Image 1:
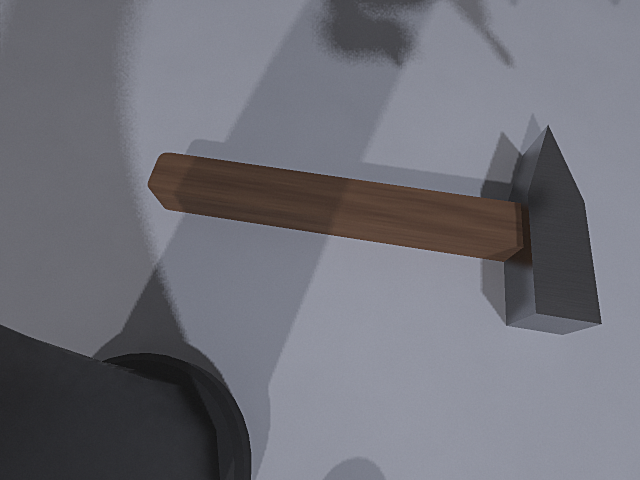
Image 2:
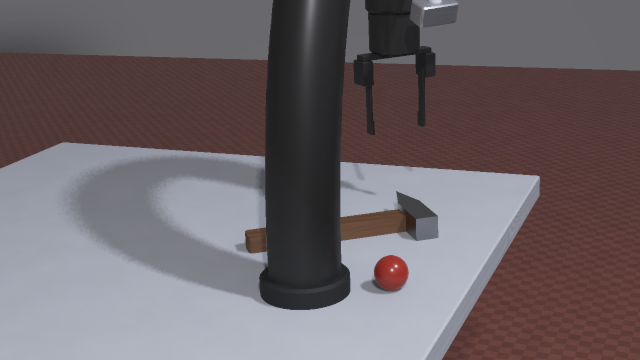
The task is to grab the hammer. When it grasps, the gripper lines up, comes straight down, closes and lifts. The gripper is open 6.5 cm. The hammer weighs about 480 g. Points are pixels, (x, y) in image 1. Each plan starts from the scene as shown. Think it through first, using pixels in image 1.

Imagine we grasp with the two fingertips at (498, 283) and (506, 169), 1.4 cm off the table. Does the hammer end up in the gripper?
Way in: clear.
The fingers overlap it by 1.3 cm from their tips.
Width at the pads: 2.8 cm
Once gripped, the pads press on it head-on.
Weight: about 480 g
Center of mass: (519, 237), 0.9 cm horizontally from the middle of where it's gripped
The pads can hold that.
Answer: Yes.

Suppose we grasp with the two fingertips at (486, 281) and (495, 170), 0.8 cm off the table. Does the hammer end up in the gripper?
Way in: clear.
The fingers overlap it by 1.2 cm from their tips.
Width at the pads: 2.3 cm
Once gripped, the pads press on it head-on.
Weight: about 480 g
Center of mass: (519, 237), 1.3 cm horizontally from the middle of where it's gripped
The pads can hold that.
Answer: Yes

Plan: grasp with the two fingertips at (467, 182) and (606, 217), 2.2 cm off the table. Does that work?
Way in: clear.
The fingers overlap it by 0.4 cm from their tips.
Width at the pads: 2.6 cm
Once gripped, the pads press on it about 5° from head-on.
Weight: about 480 g
Center of mass: (519, 237), 1.9 cm horizontally from the middle of where it's gripped
The pads can hold that.
Answer: Yes
